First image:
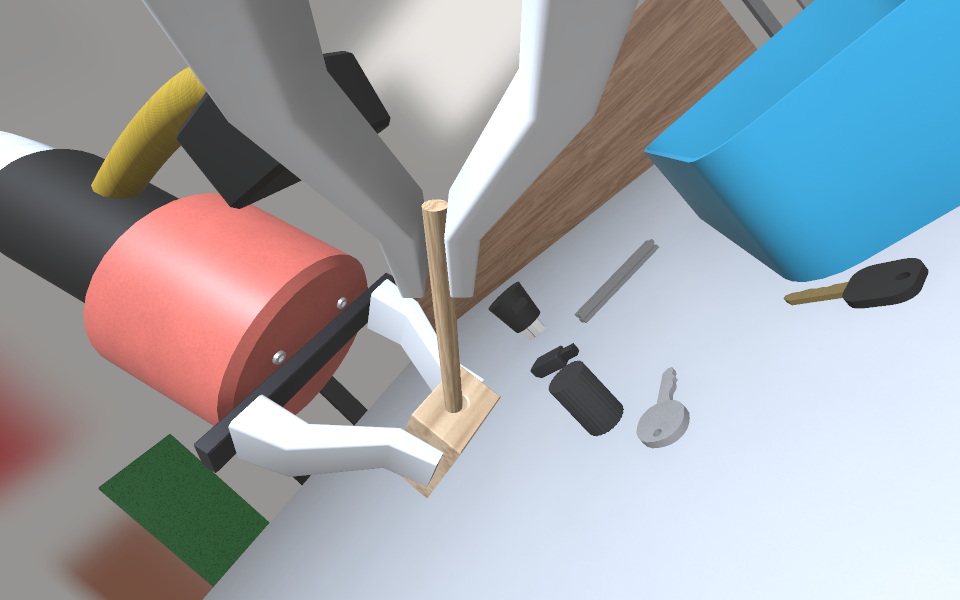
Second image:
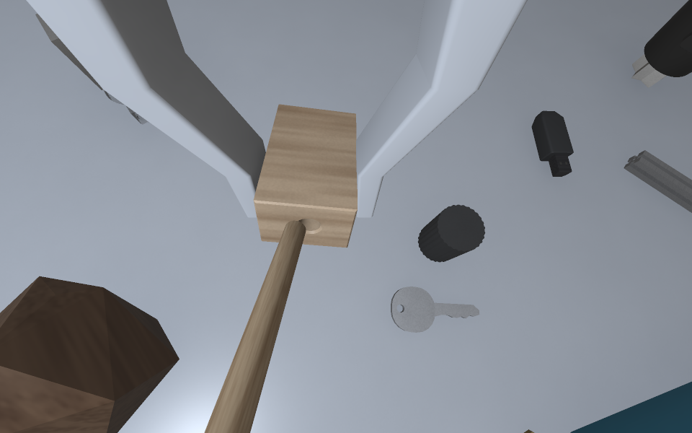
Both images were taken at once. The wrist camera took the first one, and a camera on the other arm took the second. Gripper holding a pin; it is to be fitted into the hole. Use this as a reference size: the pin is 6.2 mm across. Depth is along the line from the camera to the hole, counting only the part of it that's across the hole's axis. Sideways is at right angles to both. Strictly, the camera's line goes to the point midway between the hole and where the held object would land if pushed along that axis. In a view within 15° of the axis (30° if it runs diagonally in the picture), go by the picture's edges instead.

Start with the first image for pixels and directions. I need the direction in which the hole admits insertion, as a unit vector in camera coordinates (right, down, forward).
[-0.33, 0.65, 0.68]
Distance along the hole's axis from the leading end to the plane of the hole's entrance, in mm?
1.7 mm
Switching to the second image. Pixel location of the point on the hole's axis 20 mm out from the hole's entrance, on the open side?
(302, 290)
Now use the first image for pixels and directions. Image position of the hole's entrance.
(459, 401)
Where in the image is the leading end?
(453, 405)
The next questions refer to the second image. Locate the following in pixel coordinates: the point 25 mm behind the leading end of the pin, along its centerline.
(274, 293)
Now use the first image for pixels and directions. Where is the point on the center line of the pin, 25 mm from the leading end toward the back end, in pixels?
(449, 356)
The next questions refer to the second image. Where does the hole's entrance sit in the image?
(309, 226)
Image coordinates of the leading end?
(295, 229)
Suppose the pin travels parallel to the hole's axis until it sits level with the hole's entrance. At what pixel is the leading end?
(296, 224)
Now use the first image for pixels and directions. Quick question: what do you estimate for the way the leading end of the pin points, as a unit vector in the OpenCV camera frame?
[0.02, 0.78, 0.63]
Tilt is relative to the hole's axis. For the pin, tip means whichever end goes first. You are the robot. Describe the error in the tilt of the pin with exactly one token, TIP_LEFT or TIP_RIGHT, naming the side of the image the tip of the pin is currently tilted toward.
TIP_RIGHT
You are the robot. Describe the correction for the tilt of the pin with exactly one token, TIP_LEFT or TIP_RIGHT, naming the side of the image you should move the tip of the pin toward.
TIP_LEFT
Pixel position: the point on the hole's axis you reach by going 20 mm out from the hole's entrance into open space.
(477, 371)
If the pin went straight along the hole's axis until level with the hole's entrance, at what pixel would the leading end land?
(452, 407)
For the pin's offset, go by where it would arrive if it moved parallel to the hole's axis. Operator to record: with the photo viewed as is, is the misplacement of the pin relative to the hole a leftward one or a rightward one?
Leftward
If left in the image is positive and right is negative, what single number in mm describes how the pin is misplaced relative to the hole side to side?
+0.8 mm
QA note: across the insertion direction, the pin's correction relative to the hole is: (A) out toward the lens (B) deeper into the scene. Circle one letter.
B
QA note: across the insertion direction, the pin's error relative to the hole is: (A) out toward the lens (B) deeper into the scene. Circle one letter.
A
